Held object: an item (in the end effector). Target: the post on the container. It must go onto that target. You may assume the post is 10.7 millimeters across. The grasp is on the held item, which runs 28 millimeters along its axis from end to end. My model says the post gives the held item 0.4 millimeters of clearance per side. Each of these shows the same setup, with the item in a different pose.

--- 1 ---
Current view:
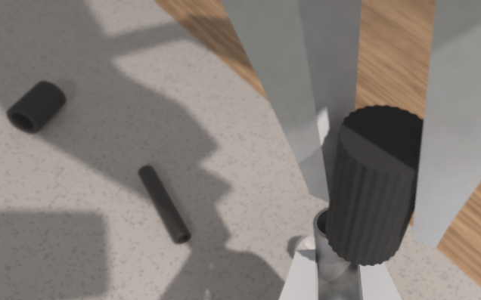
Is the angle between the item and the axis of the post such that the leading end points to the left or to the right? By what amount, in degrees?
Left, 8°

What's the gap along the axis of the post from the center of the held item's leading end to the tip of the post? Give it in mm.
3.4 mm

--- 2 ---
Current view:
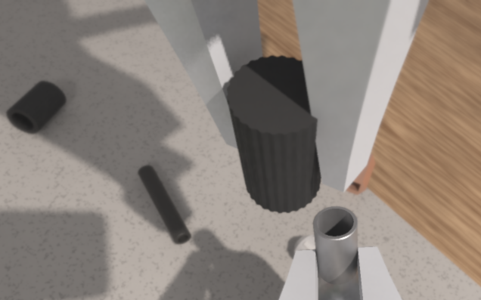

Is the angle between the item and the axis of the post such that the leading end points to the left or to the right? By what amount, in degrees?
Left, 5°

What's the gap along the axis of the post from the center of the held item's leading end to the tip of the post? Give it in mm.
10.1 mm

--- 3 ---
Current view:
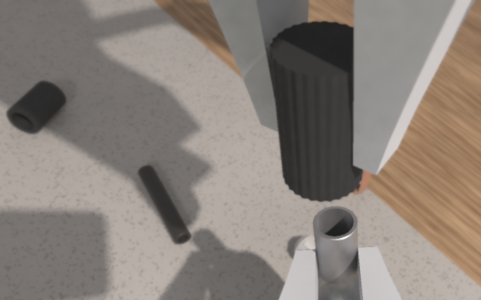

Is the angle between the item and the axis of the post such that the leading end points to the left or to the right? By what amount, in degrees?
Left, 3°

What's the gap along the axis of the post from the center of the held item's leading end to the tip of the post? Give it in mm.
14.9 mm

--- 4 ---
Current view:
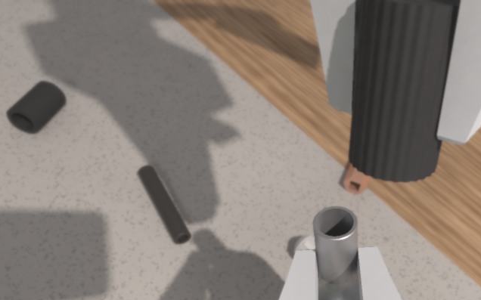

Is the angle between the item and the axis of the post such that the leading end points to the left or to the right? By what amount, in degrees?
Left, 5°

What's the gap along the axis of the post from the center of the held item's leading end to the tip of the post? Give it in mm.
21.9 mm
